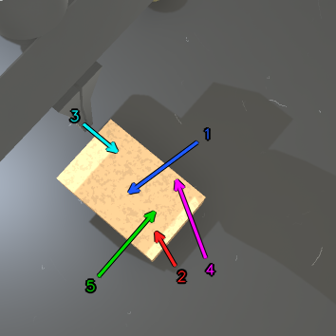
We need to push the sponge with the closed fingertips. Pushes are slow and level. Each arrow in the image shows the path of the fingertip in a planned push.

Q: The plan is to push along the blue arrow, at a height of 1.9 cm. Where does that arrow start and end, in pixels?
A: From (196, 142) to (130, 191)

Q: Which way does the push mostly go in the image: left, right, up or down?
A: left

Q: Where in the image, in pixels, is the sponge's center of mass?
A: (132, 191)

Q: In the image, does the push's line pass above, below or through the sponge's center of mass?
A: Through it

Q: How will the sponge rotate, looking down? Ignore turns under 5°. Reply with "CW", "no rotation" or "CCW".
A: no rotation
